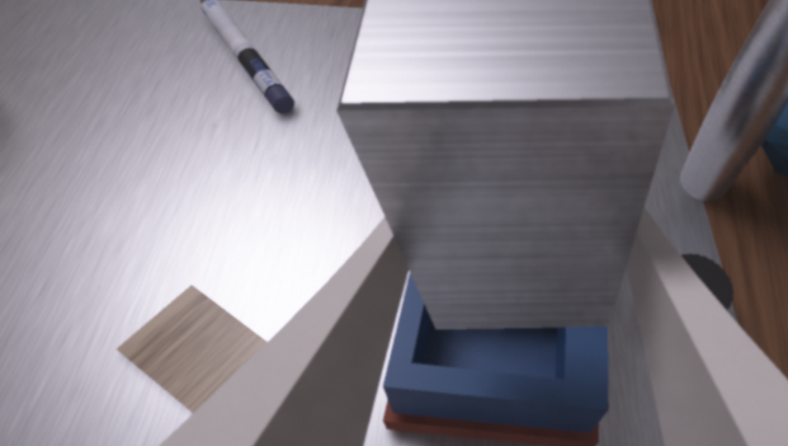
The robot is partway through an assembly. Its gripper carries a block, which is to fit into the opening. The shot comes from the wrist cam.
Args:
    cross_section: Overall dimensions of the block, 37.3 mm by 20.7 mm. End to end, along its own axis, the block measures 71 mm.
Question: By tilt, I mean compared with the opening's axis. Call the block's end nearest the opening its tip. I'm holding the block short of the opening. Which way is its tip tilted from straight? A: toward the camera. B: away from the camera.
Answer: B

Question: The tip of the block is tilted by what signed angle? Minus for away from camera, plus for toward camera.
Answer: -3°
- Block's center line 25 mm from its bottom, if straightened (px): (533, 225)
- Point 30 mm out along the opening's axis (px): (499, 278)
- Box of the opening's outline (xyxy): [411, 278, 567, 379]

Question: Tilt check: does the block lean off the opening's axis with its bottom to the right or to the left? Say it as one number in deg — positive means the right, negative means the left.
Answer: 6

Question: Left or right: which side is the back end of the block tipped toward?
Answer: Left
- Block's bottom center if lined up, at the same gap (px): (500, 263)
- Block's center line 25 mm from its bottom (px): (519, 230)
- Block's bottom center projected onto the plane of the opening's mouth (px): (511, 344)
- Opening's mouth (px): (493, 326)
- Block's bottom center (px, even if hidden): (522, 284)

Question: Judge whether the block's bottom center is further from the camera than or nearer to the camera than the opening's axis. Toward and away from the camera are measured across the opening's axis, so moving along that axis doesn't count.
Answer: Nearer

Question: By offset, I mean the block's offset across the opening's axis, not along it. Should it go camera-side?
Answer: No.
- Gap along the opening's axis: 37.6 mm

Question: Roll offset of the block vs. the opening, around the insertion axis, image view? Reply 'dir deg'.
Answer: ccw 5

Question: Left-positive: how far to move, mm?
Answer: 5.6 mm

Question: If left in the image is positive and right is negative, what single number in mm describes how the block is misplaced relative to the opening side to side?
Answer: -5.6 mm
